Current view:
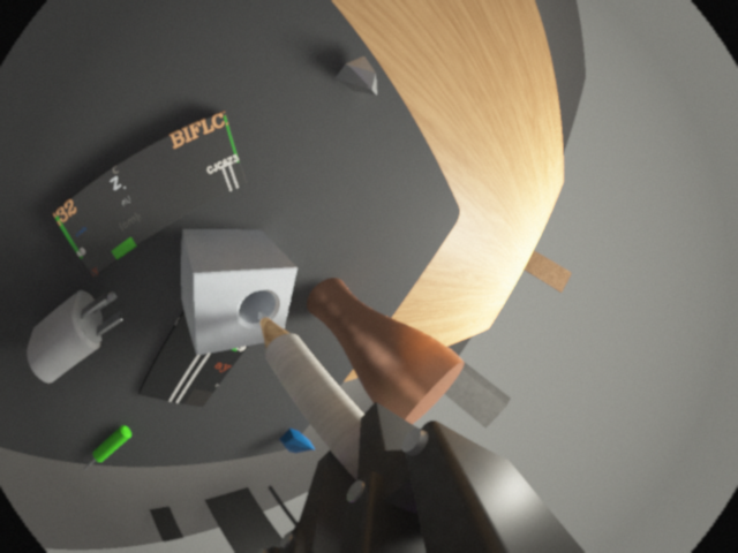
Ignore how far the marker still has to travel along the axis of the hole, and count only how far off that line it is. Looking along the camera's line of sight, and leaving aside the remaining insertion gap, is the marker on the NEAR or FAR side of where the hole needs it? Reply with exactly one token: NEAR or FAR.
FAR
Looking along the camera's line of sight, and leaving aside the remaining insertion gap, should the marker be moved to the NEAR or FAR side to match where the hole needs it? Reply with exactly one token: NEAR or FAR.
NEAR
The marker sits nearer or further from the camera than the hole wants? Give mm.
Further, 2 mm.
